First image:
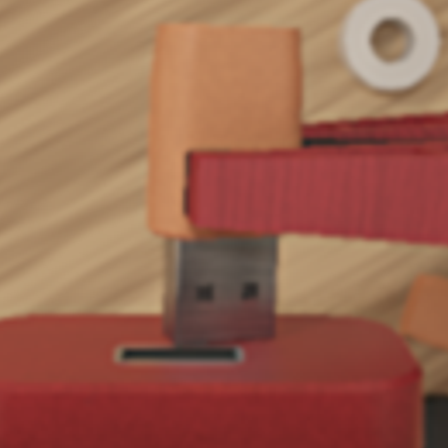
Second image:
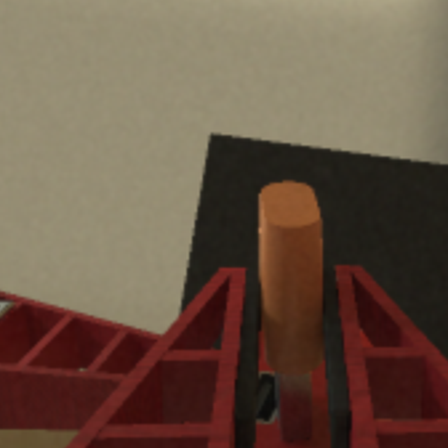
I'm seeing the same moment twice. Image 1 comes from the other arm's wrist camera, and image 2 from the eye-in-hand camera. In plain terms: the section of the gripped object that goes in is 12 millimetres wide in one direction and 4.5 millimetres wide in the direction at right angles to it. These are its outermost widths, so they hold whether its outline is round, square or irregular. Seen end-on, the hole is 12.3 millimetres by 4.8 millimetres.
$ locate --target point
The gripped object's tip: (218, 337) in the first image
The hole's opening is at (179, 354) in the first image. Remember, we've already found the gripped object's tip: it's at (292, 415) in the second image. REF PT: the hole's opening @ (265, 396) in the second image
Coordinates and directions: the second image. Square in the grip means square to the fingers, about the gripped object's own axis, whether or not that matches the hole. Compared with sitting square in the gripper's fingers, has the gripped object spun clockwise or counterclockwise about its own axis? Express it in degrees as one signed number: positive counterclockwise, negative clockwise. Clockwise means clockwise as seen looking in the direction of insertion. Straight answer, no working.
5
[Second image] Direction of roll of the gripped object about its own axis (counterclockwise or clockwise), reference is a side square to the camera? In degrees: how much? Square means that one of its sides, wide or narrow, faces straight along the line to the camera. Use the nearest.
5° counterclockwise
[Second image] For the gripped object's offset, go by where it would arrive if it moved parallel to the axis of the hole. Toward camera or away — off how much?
5.6 mm toward the camera.
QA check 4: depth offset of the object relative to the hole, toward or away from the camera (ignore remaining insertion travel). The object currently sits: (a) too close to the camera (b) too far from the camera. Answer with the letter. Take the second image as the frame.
a
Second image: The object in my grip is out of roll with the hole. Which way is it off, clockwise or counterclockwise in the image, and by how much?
Counterclockwise, by 20°.
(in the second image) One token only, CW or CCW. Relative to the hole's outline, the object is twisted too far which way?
CCW
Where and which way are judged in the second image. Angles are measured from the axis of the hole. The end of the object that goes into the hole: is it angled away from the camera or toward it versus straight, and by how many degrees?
Away from the camera, 2°
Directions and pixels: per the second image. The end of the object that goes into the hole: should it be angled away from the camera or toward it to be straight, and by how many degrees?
Toward the camera, 2°
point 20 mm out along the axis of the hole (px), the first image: (179, 168)
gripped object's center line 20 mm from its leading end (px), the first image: (224, 158)
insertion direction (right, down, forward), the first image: [0.00, 0.99, 0.15]
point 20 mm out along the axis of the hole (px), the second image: (263, 277)
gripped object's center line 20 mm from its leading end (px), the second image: (290, 294)
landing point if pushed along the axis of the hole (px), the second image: (292, 417)
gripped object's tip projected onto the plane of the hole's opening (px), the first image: (218, 340)
